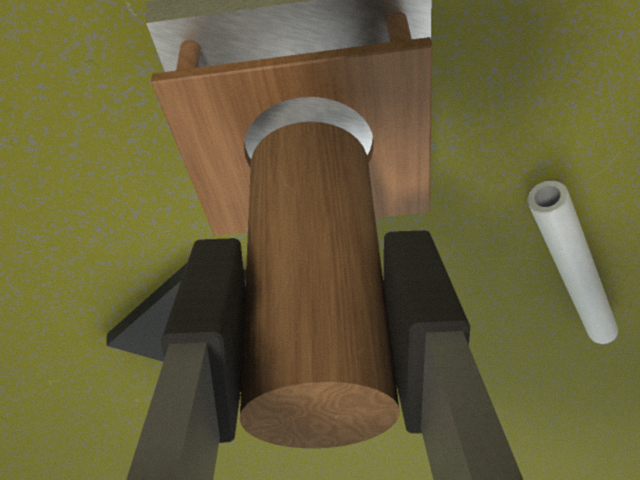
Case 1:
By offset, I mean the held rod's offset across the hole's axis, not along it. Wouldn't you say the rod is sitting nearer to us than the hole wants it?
Yes

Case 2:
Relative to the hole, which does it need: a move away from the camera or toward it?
away

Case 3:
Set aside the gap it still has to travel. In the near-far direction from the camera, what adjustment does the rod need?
Move it farther from the camera.
